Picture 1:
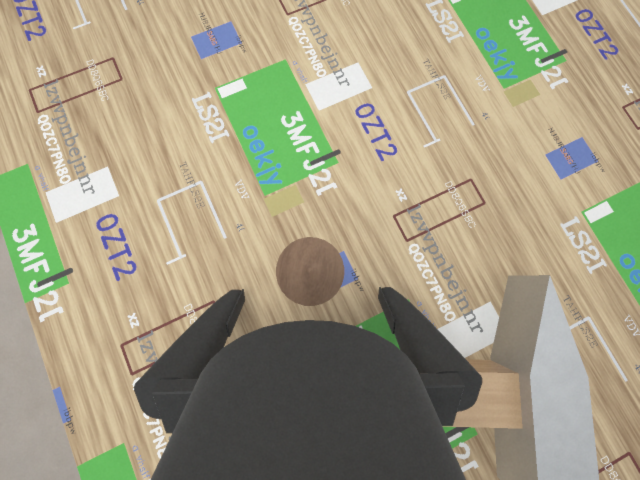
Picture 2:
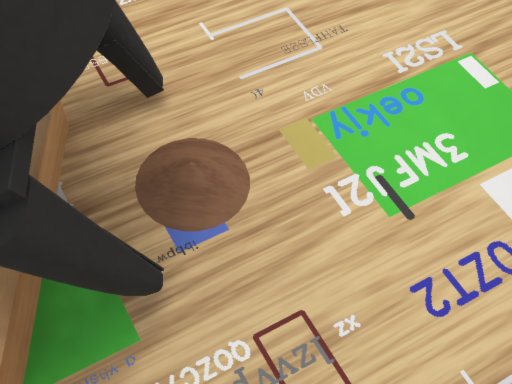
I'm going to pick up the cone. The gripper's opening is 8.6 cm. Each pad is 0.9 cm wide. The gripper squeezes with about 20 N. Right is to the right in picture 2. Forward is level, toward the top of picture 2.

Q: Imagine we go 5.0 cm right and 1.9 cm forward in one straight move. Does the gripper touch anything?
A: No.
